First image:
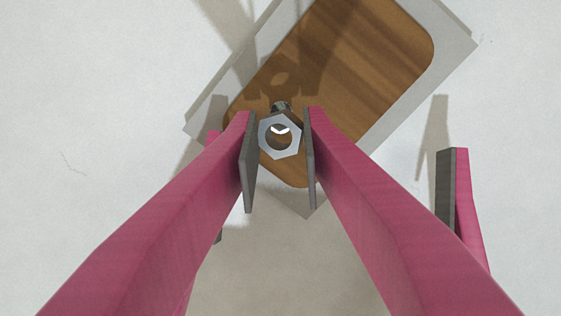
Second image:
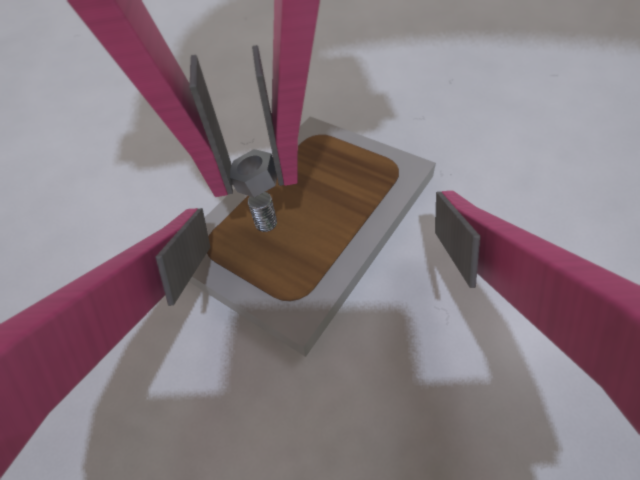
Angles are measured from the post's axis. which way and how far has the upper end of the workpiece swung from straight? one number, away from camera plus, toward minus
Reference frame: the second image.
+6.2°
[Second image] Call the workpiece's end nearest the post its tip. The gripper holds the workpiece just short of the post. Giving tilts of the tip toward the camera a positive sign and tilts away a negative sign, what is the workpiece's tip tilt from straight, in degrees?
+6.2°
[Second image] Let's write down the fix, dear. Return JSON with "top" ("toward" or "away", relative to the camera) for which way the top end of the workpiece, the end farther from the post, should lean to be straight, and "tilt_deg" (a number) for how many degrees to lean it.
{"top": "toward", "tilt_deg": 6.2}
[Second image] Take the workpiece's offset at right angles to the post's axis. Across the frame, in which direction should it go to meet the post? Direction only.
left
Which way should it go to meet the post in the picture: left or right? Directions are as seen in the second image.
Left
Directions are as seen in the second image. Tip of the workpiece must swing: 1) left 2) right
1
